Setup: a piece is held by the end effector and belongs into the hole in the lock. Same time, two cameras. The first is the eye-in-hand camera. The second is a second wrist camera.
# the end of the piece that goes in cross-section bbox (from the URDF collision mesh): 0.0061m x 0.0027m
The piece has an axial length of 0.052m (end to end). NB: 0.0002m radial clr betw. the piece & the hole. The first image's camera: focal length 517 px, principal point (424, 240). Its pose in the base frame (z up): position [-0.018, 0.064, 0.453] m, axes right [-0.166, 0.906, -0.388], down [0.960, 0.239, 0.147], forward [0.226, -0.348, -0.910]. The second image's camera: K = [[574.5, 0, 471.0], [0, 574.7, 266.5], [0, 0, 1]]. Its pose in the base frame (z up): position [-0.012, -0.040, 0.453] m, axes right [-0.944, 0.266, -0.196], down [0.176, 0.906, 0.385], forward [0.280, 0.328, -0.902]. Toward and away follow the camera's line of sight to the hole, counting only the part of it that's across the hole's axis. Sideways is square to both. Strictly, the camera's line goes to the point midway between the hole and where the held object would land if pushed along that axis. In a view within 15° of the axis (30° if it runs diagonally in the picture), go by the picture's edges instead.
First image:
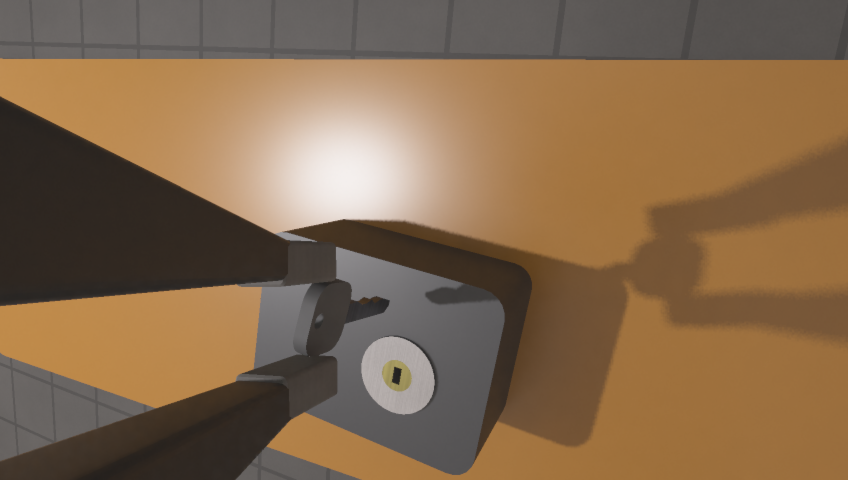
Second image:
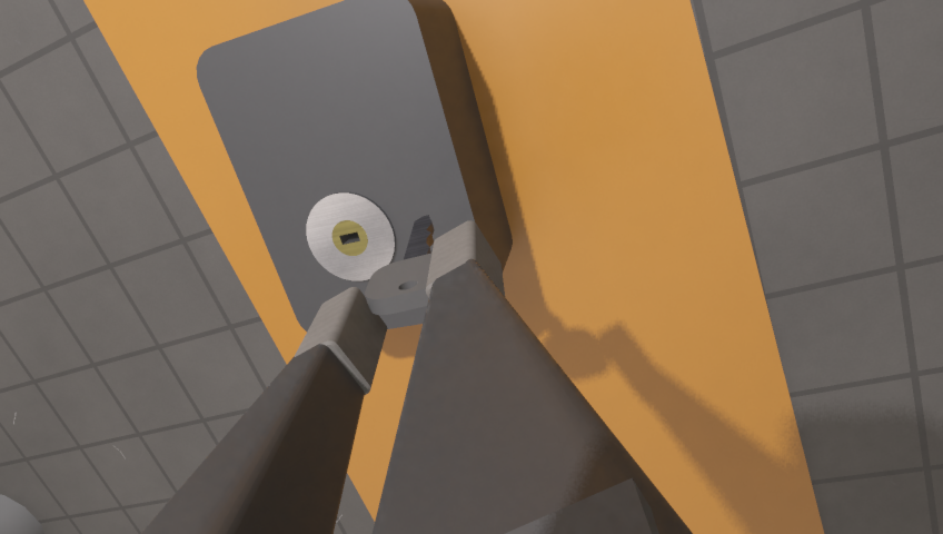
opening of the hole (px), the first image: (396, 375)
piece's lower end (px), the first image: (385, 301)
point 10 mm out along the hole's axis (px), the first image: (384, 386)
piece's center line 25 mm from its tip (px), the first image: (353, 309)
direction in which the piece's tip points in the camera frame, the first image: [0.30, 0.03, 0.95]
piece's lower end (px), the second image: (427, 219)
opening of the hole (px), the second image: (349, 238)
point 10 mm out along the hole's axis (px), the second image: (337, 249)
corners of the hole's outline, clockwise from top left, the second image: (339, 235), (357, 231), (360, 240), (342, 244)
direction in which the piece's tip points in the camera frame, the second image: [0.00, -0.39, 0.92]
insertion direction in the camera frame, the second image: [0.20, -0.38, 0.90]
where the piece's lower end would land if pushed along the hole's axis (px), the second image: (437, 207)
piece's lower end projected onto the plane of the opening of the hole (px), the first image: (401, 293)
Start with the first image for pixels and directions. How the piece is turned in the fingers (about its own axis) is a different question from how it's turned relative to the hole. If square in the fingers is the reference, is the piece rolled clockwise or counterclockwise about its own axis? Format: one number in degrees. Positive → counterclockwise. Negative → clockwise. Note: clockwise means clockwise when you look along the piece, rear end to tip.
-16.4
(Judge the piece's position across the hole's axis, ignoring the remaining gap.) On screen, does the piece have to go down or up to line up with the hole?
Down
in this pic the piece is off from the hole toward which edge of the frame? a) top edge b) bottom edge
a
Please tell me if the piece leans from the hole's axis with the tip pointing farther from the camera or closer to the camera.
farther
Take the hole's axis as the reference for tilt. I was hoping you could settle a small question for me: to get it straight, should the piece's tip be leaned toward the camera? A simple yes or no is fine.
Yes
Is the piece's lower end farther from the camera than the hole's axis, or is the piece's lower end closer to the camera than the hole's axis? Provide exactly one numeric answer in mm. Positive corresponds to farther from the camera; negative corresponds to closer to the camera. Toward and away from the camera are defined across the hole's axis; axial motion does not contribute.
-21
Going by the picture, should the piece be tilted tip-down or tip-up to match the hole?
tip-up
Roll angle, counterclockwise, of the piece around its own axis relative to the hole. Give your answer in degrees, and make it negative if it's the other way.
-1.3
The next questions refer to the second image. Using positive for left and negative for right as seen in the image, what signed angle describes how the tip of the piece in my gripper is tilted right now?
11.3°
